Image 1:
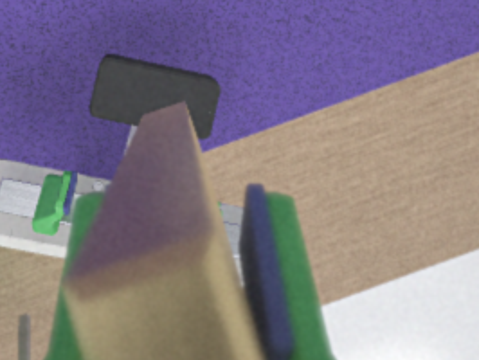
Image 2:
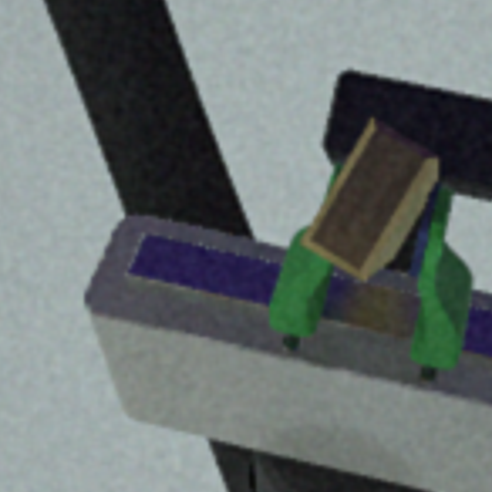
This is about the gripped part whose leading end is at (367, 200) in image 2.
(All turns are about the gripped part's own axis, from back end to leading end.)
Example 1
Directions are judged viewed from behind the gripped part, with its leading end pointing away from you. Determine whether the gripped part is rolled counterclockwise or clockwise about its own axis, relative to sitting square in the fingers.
counterclockwise

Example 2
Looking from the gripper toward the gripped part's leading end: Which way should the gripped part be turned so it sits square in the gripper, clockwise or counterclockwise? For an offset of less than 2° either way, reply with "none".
clockwise

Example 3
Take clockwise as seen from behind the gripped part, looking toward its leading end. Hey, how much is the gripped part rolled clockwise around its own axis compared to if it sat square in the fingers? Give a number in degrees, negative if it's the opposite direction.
-18

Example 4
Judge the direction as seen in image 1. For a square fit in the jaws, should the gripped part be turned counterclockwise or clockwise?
clockwise
